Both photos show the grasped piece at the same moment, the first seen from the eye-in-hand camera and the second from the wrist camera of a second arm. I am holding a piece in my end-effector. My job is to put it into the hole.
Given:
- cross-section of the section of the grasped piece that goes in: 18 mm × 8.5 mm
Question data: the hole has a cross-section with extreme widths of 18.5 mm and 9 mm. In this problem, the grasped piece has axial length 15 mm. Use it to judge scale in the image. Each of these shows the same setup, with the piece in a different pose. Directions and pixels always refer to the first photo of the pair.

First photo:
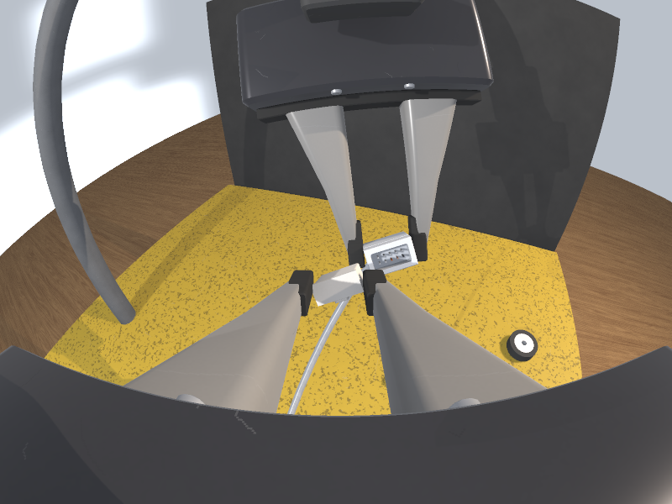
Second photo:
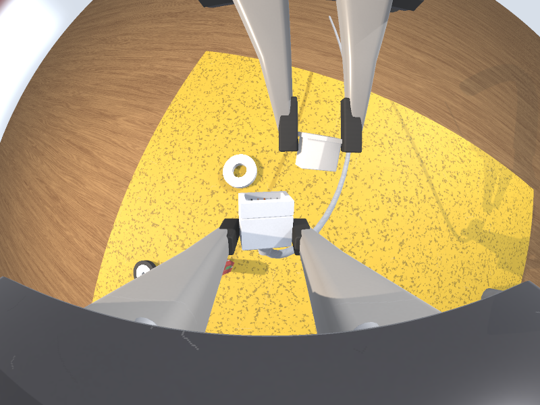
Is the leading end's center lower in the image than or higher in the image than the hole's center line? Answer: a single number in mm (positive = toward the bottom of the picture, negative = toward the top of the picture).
6.8

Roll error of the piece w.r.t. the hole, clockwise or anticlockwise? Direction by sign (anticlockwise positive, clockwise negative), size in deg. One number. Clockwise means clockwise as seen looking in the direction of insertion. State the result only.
4

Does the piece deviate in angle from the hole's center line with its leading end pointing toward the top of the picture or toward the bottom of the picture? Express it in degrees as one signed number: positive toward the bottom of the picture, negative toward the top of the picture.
-1

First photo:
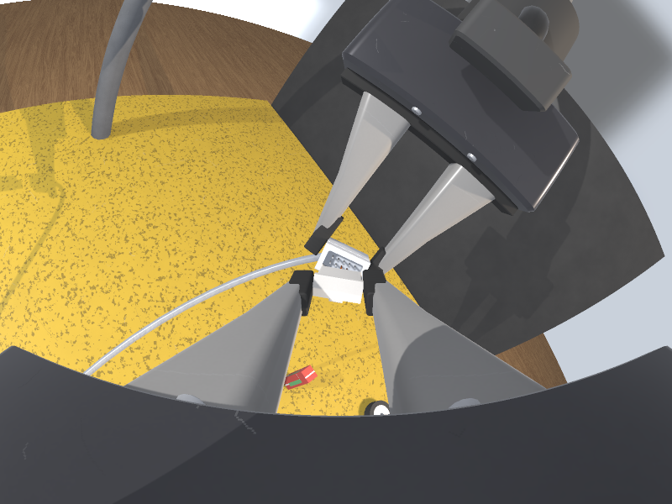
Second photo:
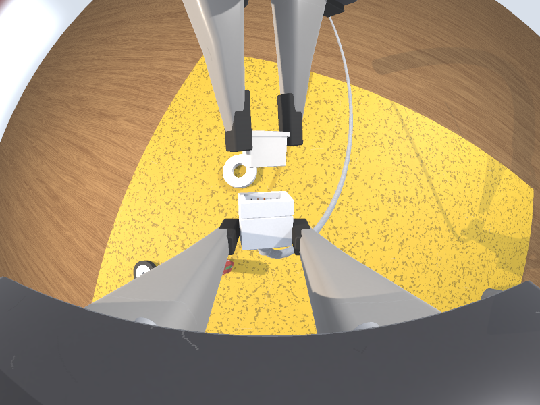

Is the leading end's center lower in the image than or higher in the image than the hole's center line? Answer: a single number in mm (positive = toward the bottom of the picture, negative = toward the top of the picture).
2.0

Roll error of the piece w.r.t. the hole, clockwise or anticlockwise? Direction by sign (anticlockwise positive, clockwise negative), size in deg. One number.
16

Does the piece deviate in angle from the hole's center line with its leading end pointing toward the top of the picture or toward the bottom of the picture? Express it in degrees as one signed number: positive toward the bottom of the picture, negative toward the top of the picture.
-1

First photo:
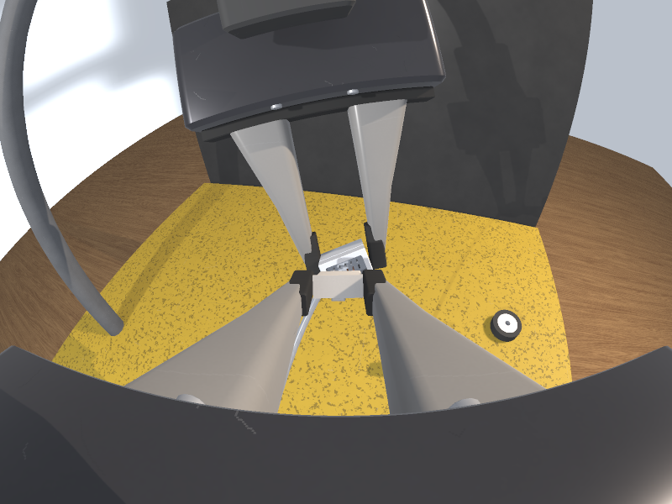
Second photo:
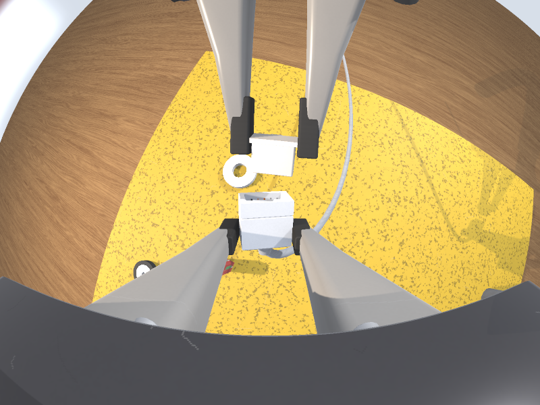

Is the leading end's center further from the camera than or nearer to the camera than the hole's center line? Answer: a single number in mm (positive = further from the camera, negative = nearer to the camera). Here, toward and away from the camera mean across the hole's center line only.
0.9

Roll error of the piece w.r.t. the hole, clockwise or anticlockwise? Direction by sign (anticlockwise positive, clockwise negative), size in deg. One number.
-20

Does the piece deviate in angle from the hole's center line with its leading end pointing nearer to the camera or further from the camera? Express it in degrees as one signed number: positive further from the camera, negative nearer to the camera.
10

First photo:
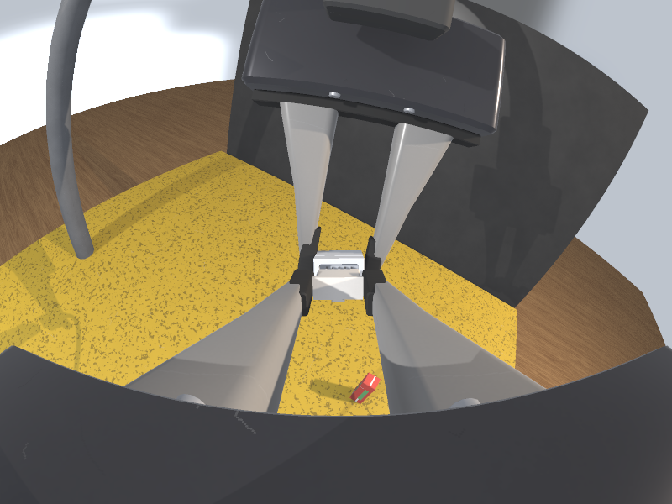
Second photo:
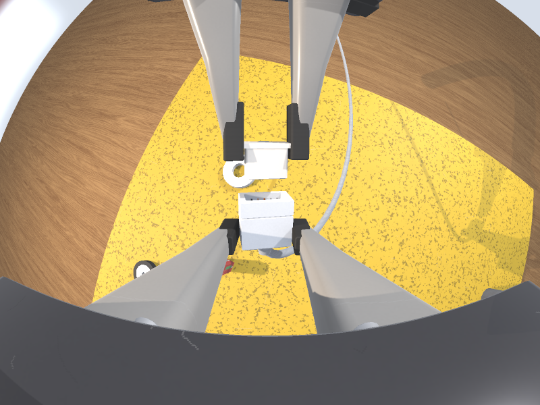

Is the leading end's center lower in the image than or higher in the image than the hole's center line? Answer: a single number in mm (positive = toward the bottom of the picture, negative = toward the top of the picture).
0.0

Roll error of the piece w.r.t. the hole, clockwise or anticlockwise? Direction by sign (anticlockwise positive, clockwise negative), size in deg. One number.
0

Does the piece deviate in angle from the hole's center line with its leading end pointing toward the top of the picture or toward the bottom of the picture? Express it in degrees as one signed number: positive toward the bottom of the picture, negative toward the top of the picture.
0
